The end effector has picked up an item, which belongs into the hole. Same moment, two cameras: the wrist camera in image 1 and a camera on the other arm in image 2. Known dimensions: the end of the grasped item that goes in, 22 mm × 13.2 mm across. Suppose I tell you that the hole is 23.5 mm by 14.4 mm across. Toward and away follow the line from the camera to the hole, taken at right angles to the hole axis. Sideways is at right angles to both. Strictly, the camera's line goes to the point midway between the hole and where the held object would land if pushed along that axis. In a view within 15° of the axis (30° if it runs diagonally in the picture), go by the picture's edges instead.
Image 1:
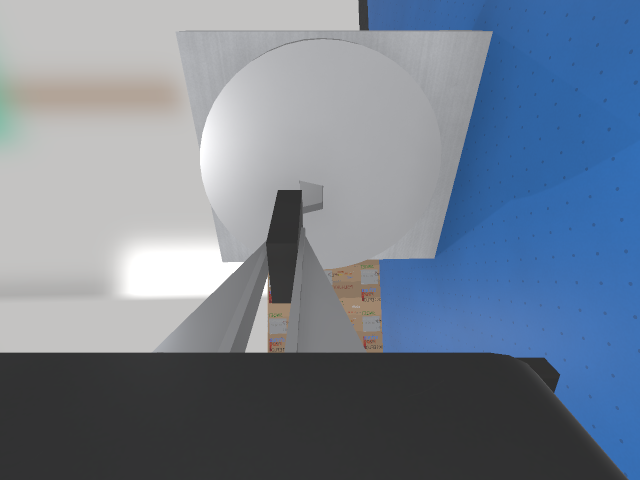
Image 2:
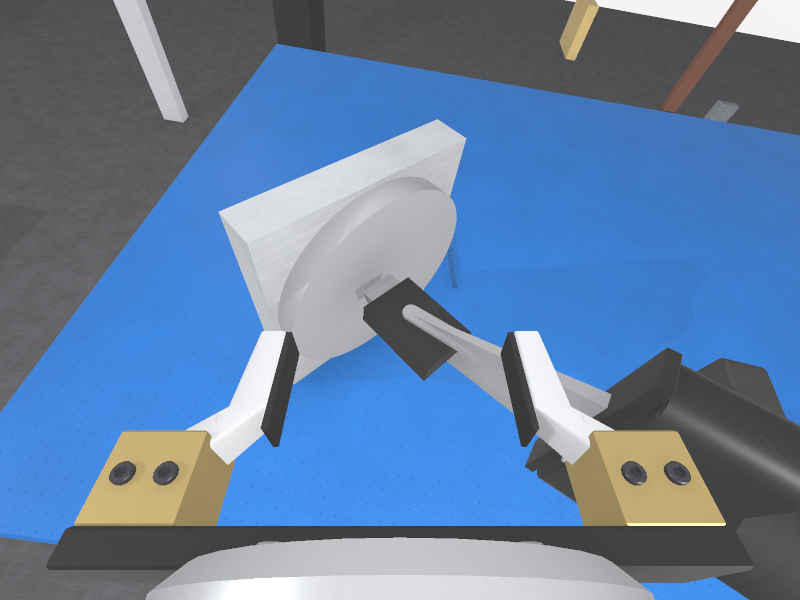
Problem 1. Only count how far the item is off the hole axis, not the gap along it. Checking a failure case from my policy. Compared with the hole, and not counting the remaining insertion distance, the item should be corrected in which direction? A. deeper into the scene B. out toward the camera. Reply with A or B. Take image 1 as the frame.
B

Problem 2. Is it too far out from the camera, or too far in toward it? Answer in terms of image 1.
Too far out from the camera, 3 mm.

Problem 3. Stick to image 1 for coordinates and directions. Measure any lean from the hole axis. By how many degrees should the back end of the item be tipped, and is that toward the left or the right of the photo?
1.8°, toward the right.

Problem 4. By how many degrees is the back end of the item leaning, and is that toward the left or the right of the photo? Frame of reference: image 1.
1.8°, toward the left.

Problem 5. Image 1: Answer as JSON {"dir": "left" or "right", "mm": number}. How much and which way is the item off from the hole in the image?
{"dir": "left", "mm": 12}

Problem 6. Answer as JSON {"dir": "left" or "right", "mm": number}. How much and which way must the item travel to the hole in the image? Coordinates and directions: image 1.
{"dir": "right", "mm": 12}

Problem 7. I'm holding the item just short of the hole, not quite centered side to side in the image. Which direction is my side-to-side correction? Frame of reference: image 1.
Rightward.
